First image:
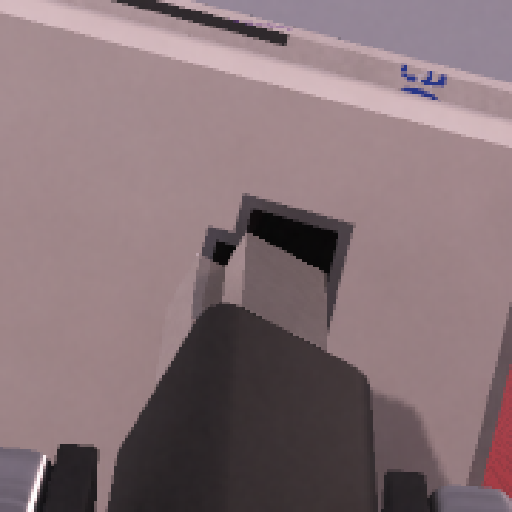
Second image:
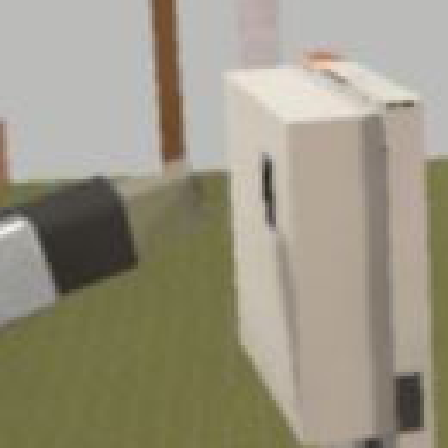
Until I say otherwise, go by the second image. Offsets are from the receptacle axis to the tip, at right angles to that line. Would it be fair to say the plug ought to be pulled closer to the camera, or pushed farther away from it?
pulled
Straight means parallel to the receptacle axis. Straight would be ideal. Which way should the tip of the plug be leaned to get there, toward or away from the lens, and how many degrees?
Toward the lens, 6°
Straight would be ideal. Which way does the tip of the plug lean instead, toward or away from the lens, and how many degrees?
Away from the lens, 6°
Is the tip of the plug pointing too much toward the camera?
No
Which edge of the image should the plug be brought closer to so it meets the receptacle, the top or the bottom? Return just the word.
bottom
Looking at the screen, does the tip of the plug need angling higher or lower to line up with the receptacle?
Lower
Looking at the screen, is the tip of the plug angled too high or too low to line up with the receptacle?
Too high
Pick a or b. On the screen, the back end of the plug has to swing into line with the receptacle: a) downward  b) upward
b
